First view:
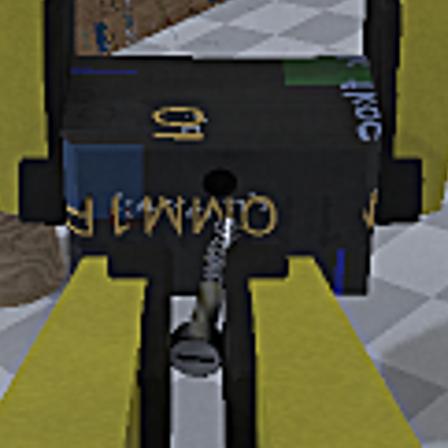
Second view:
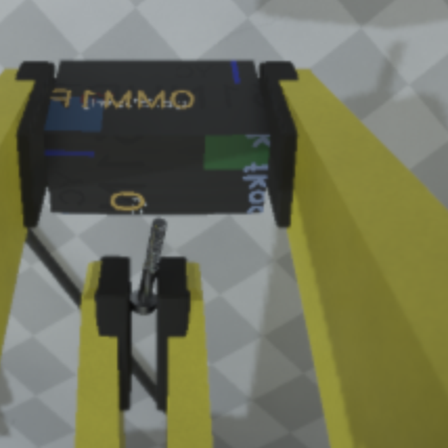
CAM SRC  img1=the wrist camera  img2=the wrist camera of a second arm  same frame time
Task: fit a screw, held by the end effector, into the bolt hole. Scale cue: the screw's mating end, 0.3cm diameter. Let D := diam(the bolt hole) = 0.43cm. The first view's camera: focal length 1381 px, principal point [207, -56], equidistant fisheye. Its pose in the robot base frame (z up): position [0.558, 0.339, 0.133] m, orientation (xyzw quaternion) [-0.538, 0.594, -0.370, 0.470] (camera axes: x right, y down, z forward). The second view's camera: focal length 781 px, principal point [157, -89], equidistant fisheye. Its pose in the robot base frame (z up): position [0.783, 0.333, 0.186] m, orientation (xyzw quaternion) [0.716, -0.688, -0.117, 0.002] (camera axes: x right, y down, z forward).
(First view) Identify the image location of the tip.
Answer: [227, 226]
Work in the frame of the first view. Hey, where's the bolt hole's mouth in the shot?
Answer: [220, 183]
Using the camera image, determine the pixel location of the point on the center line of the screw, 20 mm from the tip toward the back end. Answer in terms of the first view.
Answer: [200, 334]
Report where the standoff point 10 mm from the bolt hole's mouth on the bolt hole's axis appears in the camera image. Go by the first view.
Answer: [221, 234]
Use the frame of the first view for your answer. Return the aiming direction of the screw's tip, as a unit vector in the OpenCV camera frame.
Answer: [0.15, -0.40, 0.91]
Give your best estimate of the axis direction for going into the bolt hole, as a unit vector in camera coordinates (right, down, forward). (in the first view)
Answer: [0.00, -0.44, 0.90]
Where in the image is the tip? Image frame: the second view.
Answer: [160, 222]
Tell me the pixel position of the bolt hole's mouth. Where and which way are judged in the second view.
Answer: [155, 198]
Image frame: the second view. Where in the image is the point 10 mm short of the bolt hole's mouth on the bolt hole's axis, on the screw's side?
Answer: [155, 237]
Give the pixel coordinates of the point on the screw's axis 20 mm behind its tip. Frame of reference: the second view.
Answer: [144, 294]
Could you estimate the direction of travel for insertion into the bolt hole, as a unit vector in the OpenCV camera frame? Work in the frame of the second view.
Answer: [0.00, -0.95, -0.32]
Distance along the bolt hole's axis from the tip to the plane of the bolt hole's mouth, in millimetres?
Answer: 7.0 mm
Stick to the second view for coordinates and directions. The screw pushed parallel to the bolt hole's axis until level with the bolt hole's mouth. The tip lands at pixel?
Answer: [160, 194]
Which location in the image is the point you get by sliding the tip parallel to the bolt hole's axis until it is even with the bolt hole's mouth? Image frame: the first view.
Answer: [226, 191]
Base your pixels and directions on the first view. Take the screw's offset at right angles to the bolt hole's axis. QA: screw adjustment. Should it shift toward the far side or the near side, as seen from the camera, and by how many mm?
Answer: Near side, 1.3 mm
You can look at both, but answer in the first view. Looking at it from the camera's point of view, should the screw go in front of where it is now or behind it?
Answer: front
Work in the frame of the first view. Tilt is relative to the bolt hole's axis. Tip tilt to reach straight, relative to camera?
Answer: 2° toward the camera.
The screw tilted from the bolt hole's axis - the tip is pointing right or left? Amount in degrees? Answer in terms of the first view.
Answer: Right, 9°
